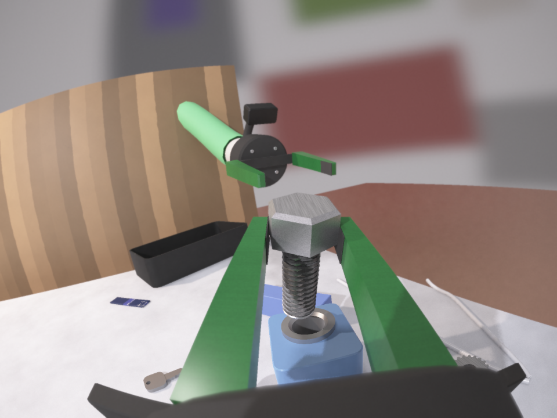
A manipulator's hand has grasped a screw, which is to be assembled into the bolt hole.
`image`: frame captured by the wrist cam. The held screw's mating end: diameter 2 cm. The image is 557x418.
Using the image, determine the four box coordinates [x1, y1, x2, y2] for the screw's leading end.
[283, 298, 313, 319]

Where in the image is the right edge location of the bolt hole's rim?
[324, 319]

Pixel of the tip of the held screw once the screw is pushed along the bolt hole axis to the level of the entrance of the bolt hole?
[301, 323]

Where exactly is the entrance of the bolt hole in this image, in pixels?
[307, 322]

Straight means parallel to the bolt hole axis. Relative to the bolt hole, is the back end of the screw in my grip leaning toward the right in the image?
Yes

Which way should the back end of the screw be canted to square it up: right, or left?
It should be canted left.

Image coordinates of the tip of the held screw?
[298, 308]

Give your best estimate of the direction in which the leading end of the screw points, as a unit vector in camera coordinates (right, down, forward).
[0.00, 0.91, 0.41]

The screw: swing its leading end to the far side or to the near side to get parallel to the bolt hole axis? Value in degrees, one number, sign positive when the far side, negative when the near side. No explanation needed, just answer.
-14

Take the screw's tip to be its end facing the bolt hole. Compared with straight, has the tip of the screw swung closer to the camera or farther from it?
farther

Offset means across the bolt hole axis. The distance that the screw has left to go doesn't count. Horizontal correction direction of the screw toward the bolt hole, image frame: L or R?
R

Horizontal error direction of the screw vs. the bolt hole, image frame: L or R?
L

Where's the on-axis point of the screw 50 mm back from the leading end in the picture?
[302, 235]

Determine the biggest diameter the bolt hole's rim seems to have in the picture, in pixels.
33 px

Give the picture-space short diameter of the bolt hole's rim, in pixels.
19 px

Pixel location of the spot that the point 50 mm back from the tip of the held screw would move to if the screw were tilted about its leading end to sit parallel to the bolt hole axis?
[285, 228]

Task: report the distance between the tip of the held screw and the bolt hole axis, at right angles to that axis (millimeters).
4 mm
